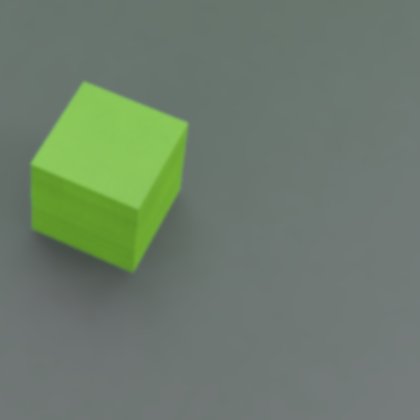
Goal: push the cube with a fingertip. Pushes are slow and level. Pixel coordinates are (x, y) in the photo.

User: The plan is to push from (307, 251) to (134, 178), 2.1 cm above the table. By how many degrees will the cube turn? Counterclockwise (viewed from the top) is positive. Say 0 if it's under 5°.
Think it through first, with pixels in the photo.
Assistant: In the photo, it goes mostly left.
The center of mass is at (108, 177). Projected to the push's height, it's at (108, 168).
The push's line passes through the center of mass.
Pushing left, through the center of mass, slides it with almost no turn.
Answer: 0
